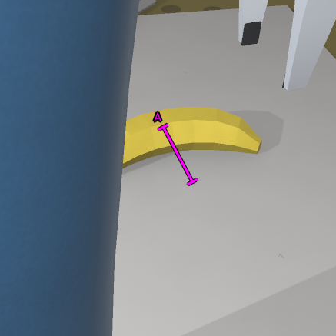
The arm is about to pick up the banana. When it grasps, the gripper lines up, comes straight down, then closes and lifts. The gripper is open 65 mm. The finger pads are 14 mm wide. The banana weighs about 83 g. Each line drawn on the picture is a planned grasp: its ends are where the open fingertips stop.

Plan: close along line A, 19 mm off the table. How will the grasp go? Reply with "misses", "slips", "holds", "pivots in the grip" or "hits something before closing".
hits something before closing
